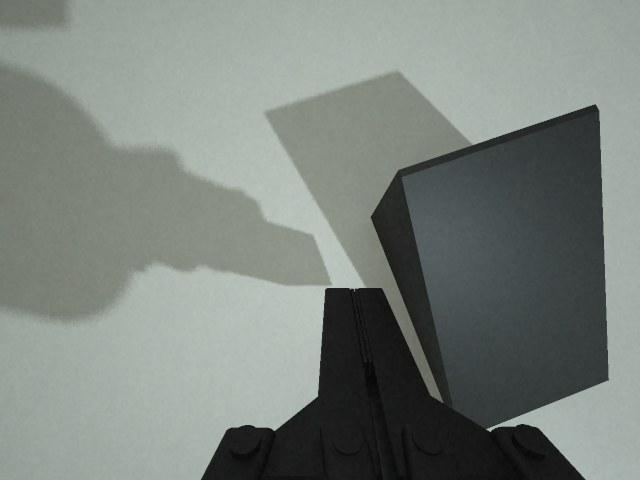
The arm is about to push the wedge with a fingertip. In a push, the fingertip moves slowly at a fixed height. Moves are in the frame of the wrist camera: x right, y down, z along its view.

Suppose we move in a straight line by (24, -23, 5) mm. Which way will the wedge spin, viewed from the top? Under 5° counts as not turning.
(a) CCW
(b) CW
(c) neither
b
